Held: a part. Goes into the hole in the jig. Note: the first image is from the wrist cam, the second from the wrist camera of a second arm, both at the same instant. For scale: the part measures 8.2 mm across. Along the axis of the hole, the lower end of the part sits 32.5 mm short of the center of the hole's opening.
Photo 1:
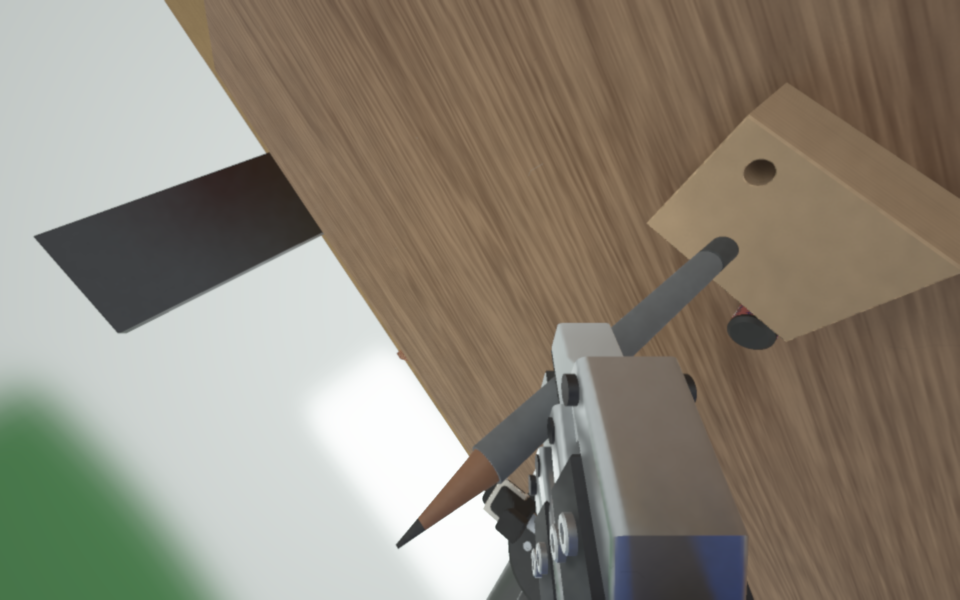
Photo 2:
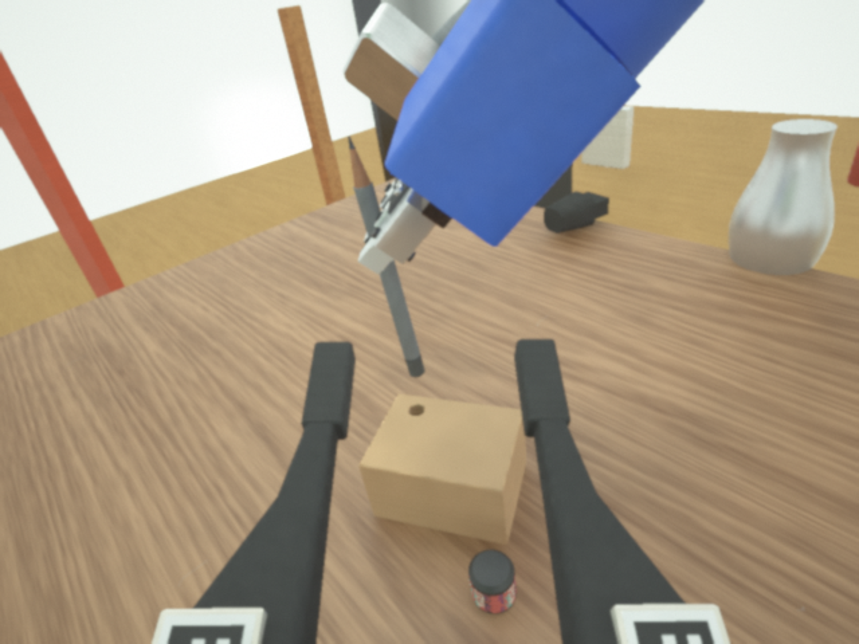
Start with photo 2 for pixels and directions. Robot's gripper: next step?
Tilt the part's back end 4 degrees to the right, pivoting on its leading end. Move the part 4.1 mm to the left and 10.0 mm away from the viewer. Then slide it straight in.
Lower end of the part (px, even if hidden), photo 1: (725, 247)
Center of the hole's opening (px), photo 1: (758, 173)
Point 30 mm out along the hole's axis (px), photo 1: (724, 211)
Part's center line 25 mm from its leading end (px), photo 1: (683, 285)
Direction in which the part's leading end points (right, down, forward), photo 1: [0.76, -0.48, 0.45]
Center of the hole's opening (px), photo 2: (416, 409)
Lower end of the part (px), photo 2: (417, 373)
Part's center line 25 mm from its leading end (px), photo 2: (405, 332)
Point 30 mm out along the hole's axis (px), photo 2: (408, 367)
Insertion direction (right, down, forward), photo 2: [0.14, 0.83, 0.54]
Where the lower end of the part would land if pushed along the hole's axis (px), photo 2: (426, 420)
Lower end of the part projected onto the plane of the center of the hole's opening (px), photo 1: (761, 203)

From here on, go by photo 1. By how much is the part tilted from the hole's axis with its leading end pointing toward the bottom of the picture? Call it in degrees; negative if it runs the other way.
+1
